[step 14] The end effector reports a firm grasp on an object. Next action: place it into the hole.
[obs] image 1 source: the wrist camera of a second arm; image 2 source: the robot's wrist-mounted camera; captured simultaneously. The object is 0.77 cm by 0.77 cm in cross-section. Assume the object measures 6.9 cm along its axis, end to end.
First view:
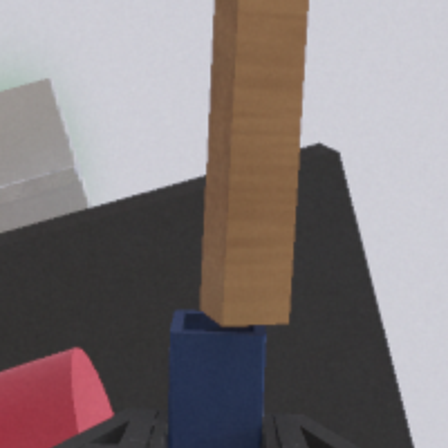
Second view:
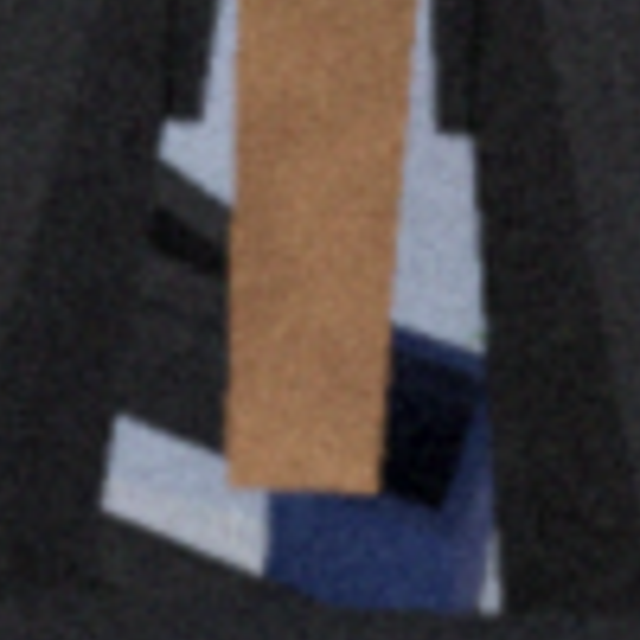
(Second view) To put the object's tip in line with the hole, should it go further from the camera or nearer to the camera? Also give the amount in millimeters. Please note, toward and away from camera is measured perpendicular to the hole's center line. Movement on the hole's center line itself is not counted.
1.5 mm further
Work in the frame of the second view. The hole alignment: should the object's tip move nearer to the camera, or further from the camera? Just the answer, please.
further
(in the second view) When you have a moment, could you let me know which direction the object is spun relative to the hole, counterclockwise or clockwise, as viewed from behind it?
Counterclockwise
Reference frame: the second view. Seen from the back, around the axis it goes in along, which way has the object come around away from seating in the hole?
Counterclockwise
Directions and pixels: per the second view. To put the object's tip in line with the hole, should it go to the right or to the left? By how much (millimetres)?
4.7 mm right
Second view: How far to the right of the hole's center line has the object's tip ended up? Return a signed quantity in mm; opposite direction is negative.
-4.7
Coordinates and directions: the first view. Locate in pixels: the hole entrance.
(218, 322)
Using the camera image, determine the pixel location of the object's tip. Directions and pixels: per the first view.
(243, 316)
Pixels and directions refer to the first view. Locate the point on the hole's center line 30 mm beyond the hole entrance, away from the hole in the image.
(227, 56)
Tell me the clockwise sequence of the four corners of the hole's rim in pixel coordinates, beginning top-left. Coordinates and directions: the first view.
(184, 312), (252, 315), (254, 332), (181, 330)
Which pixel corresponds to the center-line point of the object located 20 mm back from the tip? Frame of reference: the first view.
(253, 135)
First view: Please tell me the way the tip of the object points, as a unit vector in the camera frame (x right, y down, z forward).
[-0.05, 0.98, 0.19]
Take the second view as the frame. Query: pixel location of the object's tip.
(303, 420)
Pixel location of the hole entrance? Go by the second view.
(393, 419)
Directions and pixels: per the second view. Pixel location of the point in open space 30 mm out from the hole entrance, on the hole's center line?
(426, 82)
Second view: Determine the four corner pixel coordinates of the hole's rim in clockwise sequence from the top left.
(348, 329), (489, 378), (441, 513), (295, 461)
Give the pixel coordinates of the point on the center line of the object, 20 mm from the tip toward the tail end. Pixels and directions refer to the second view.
(314, 206)
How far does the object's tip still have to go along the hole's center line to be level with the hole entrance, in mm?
1.8 mm
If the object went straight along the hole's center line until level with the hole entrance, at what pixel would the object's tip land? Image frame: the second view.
(302, 438)
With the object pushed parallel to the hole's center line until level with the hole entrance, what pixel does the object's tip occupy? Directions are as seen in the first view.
(242, 332)
